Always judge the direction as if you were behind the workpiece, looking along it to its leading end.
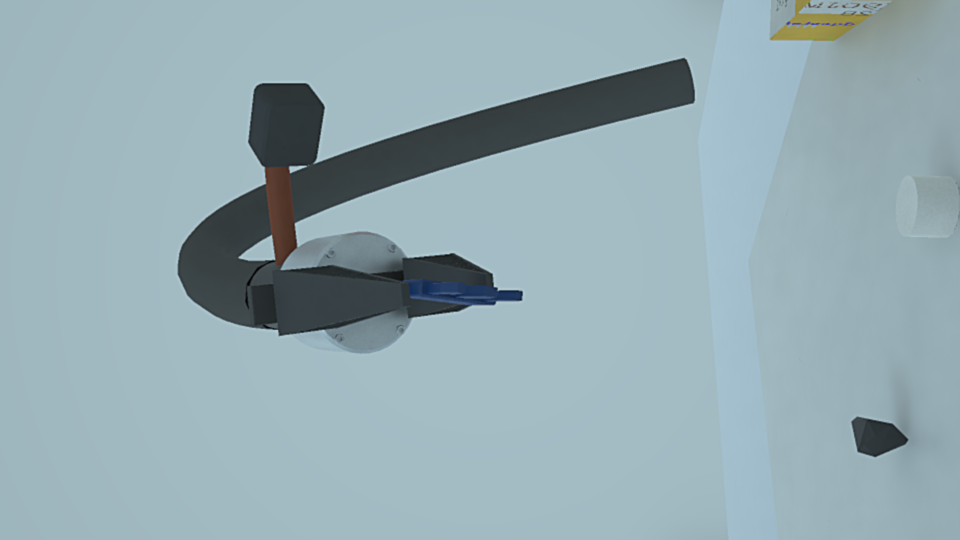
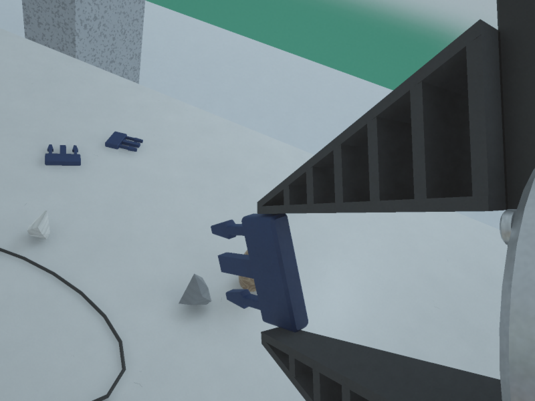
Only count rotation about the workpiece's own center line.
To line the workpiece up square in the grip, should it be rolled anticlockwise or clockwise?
Clockwise
